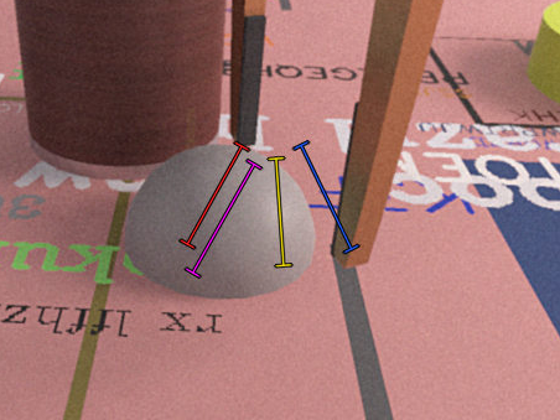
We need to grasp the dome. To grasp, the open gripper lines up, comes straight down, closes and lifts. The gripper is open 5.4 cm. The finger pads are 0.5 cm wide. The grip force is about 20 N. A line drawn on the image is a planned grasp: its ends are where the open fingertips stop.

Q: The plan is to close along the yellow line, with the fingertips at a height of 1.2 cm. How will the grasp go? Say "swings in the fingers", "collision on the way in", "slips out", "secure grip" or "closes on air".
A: slips out
